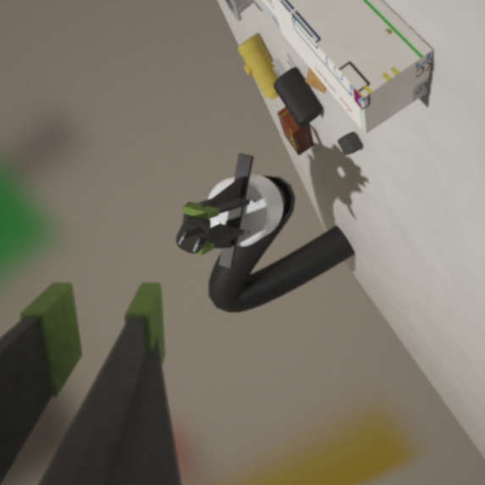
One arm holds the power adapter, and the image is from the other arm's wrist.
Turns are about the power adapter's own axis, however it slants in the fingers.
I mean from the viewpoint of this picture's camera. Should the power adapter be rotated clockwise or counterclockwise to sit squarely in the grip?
Counterclockwise

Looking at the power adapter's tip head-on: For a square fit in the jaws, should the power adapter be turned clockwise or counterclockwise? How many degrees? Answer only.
Counterclockwise, 17°
